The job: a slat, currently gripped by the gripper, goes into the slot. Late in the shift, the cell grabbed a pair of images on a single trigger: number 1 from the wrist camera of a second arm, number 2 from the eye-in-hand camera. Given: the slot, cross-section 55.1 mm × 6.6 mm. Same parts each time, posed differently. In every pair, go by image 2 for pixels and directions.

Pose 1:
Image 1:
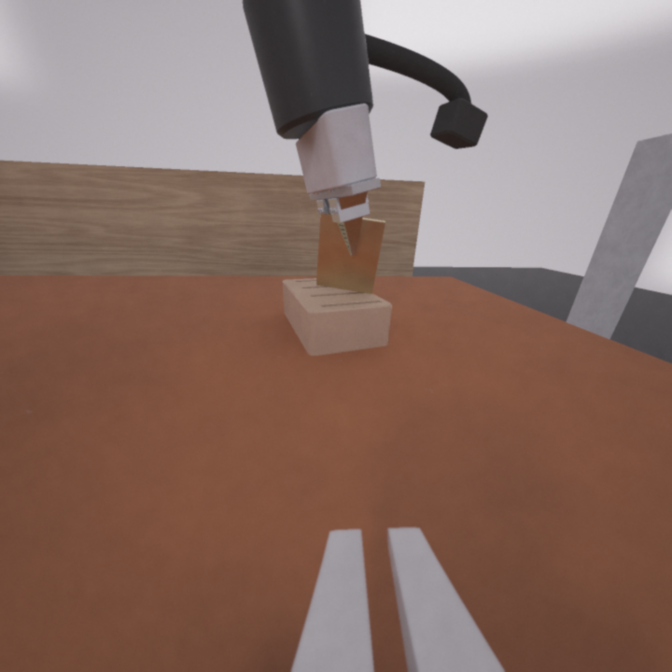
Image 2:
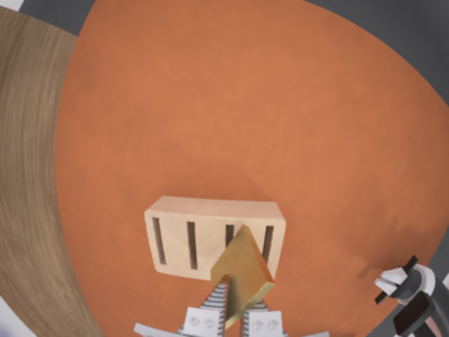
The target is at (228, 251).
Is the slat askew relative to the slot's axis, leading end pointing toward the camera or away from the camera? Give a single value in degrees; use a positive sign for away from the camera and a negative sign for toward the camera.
1
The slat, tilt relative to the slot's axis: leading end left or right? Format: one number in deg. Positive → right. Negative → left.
-10
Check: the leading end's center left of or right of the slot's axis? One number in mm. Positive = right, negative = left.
-1
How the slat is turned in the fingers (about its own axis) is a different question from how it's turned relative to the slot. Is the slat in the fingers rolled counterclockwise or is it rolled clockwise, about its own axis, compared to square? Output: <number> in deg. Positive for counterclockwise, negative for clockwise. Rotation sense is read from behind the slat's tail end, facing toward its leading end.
-29

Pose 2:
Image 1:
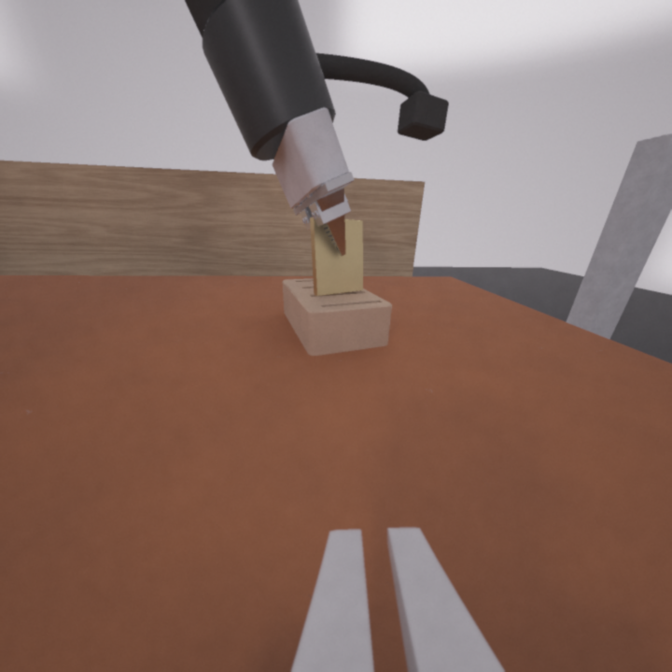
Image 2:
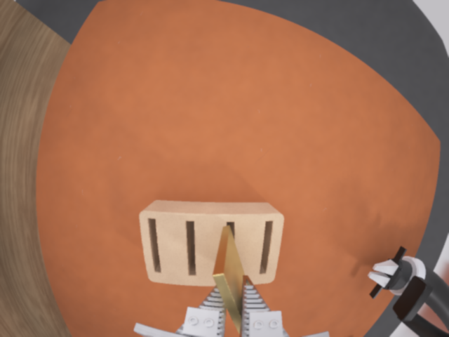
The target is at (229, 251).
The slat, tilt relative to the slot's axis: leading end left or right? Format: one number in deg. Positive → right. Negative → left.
8
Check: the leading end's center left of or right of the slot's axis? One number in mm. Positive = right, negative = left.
4
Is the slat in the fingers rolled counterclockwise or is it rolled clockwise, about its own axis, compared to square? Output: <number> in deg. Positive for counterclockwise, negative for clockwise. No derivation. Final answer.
18

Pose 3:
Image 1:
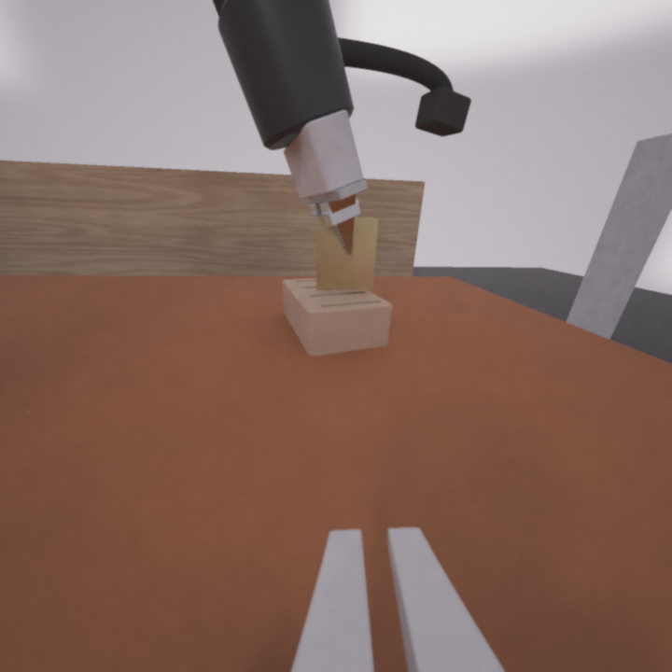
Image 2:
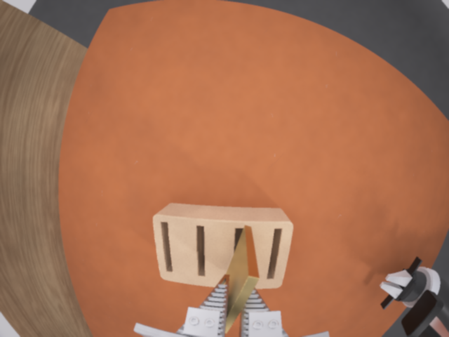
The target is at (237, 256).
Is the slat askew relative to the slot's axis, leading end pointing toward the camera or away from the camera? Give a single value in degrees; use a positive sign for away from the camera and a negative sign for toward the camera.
0
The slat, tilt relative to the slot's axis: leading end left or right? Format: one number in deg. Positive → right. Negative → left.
0
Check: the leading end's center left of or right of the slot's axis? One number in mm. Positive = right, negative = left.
0
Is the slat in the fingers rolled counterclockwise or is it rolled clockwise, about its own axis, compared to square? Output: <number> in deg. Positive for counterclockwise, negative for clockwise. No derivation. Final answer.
-15

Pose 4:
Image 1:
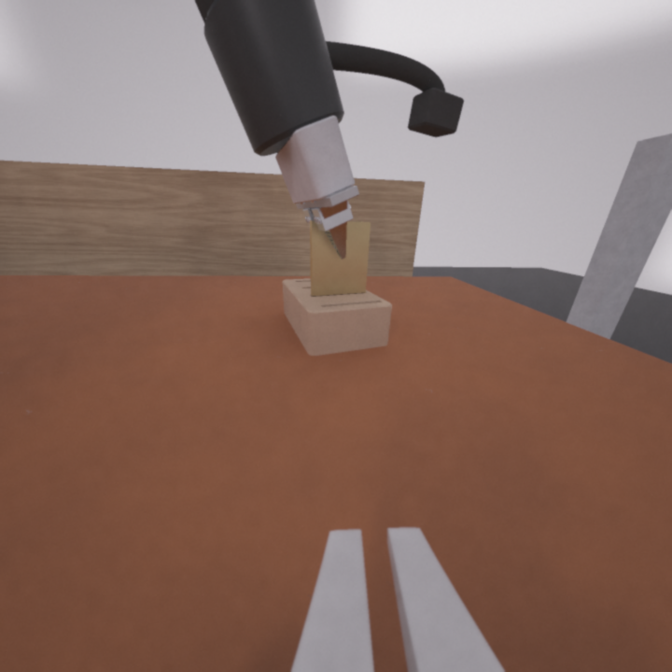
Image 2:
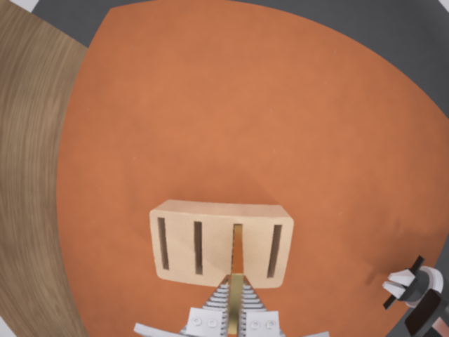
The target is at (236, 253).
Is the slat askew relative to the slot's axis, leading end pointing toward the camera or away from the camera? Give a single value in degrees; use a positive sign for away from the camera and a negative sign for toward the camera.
0
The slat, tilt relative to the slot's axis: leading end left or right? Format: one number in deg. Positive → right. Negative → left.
0
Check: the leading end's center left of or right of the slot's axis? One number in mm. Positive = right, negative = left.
0
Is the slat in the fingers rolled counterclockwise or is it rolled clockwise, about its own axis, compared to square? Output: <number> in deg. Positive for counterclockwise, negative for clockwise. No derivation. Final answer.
0

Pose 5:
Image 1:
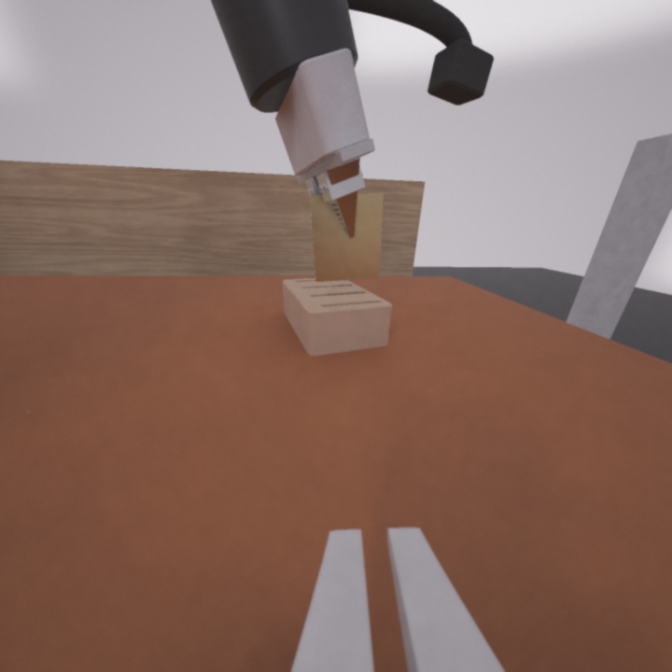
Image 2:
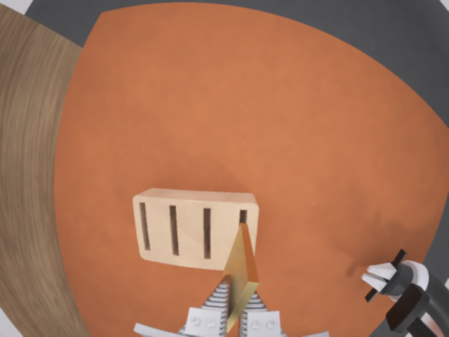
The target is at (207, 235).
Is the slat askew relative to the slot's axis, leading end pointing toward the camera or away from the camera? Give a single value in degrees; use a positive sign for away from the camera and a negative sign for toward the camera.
-4
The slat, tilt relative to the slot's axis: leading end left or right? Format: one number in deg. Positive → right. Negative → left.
-3
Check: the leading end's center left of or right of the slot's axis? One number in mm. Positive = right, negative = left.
26
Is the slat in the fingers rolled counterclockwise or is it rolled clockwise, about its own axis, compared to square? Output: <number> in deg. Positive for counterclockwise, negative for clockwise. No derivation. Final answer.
-14
